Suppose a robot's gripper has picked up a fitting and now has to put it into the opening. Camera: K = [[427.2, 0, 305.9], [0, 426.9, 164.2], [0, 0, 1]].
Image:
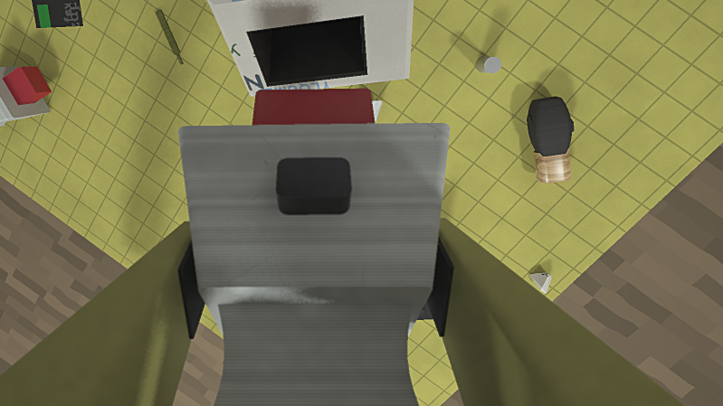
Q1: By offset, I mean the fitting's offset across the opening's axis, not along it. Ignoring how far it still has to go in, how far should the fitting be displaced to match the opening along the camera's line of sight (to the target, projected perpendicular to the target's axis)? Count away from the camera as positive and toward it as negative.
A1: -2.8 mm
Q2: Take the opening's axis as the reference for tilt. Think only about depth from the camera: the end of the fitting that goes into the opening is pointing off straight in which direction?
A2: Away from the camera
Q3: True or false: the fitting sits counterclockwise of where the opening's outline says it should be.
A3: False.
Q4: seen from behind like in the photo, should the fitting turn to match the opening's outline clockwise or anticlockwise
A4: anticlockwise
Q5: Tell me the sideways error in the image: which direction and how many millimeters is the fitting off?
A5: Right, 0.6 mm
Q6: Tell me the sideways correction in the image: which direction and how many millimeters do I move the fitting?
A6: Left, 0.6 mm
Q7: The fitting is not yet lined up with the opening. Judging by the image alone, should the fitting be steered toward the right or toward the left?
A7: Toward the left
